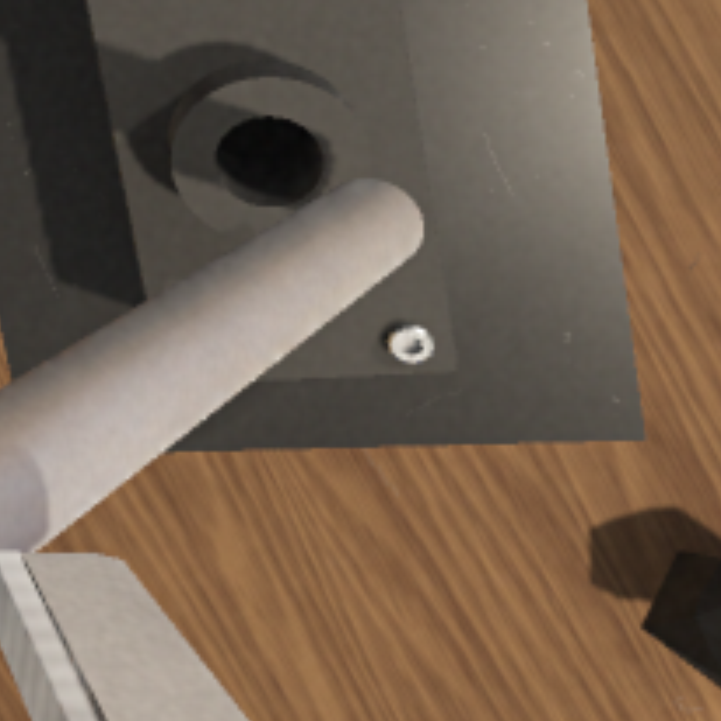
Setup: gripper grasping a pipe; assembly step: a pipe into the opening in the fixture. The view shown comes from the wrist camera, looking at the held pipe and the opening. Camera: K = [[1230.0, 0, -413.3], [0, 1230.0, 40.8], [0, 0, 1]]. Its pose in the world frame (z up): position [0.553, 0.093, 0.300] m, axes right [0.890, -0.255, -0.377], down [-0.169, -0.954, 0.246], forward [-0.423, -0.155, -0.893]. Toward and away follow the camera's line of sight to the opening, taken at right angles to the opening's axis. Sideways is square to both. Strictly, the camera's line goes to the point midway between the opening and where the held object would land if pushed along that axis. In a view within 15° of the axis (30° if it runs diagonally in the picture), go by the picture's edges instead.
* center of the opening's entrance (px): [268, 162]
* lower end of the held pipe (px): [371, 222]
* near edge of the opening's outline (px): [249, 118]
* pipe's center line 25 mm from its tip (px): [297, 273]
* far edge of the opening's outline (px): [287, 205]
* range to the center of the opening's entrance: 19.3 cm
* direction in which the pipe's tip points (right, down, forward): [0.75, -0.14, 0.65]
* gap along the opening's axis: 10.2 mm
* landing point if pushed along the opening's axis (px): [357, 193]
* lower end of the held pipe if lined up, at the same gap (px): [277, 188]
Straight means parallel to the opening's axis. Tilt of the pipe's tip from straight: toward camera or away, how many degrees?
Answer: Away, 15°
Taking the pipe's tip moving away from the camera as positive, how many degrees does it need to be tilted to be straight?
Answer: -15°
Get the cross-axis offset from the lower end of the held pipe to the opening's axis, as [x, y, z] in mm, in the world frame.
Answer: [-9.7, 5.8, 0.0]
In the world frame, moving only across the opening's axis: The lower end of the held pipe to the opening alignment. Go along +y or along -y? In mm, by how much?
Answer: 5.8 mm +y
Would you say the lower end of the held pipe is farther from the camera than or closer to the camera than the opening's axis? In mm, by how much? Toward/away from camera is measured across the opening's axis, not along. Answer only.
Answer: 7.7 mm farther
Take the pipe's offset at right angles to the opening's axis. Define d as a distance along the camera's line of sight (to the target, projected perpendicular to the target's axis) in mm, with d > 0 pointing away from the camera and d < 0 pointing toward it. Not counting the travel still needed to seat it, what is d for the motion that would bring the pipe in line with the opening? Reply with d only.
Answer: -7.7
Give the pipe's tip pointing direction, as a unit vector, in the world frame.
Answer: [0.42, -0.16, -0.89]
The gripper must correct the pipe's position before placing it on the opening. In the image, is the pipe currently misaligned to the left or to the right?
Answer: To the right
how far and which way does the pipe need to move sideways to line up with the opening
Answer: 8.4 mm left
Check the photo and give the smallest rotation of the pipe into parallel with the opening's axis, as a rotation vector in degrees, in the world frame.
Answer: [10, 25, 0]
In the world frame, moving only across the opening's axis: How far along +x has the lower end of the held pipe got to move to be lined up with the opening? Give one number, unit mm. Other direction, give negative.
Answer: -9.7
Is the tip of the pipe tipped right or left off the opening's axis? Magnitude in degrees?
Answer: 22° right
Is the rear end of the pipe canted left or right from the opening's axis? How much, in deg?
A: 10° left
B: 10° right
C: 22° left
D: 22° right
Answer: C
